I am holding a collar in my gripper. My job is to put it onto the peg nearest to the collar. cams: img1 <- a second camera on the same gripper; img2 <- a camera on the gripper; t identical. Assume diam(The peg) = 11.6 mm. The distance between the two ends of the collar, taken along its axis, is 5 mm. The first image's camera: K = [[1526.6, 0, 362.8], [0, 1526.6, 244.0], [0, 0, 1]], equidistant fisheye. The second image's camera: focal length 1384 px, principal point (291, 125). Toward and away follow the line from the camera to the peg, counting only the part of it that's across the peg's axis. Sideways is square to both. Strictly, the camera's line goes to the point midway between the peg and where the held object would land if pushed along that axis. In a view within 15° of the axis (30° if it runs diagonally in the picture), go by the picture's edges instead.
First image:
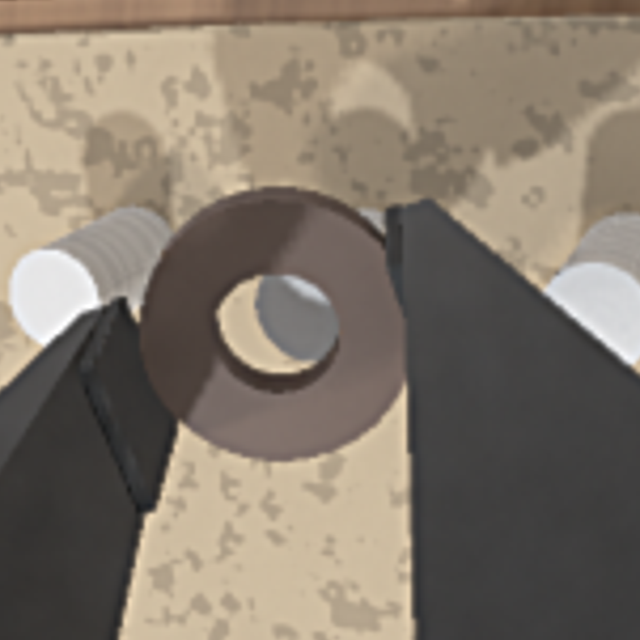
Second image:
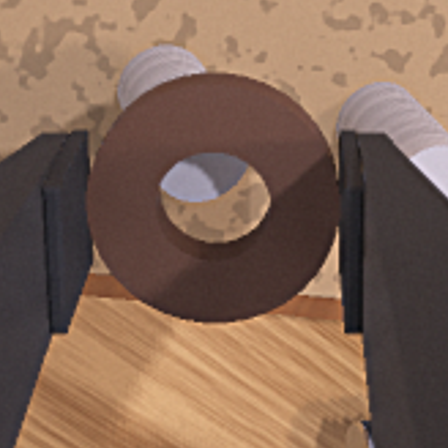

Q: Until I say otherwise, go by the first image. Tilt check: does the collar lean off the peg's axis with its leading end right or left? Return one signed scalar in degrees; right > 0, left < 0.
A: -18
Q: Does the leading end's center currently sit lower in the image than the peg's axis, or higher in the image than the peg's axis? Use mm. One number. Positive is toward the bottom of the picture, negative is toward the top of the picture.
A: -1.2
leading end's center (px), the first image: (279, 316)
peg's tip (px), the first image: (306, 309)
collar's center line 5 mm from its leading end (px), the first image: (277, 333)
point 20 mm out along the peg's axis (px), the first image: (231, 371)
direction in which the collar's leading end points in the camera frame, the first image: [0.00, -0.29, 0.96]
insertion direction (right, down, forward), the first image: [0.32, -0.25, 0.92]
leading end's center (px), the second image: (215, 190)
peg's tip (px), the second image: (201, 156)
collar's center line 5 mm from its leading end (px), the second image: (213, 205)
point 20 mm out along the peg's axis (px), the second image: (247, 237)
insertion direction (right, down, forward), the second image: [-0.29, -0.39, 0.87]
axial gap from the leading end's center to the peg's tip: 6.4 mm
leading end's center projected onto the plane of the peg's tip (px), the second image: (202, 166)
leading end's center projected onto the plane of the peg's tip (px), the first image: (302, 298)
